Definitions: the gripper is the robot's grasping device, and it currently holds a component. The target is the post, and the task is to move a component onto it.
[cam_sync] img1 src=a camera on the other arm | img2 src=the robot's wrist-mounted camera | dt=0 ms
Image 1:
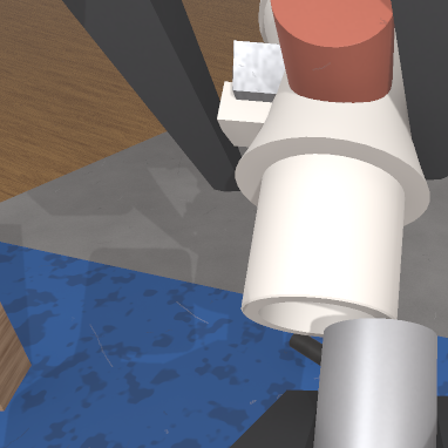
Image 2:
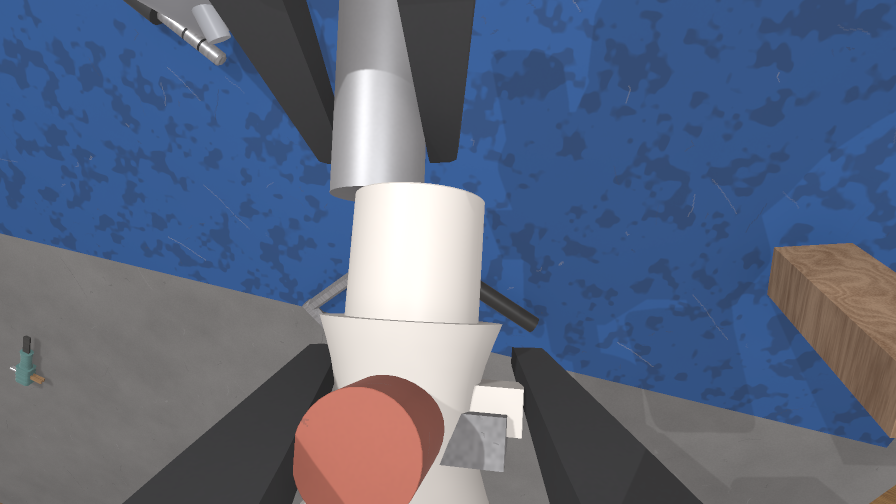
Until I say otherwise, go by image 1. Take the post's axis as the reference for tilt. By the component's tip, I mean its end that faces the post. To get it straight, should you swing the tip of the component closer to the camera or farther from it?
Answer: closer
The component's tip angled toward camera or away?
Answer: away
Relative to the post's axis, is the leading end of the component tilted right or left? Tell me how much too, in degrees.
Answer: 1° left
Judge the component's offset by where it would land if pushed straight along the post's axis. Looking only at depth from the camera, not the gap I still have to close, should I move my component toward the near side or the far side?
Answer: Toward the far side.
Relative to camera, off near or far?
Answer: Near
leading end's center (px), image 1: (320, 320)
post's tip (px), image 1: (380, 336)
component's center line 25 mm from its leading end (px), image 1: (334, 193)
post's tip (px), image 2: (377, 196)
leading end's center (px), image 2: (421, 199)
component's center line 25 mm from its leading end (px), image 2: (412, 319)
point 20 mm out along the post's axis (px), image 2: (373, 286)
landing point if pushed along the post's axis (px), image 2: (421, 192)
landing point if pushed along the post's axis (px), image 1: (319, 327)
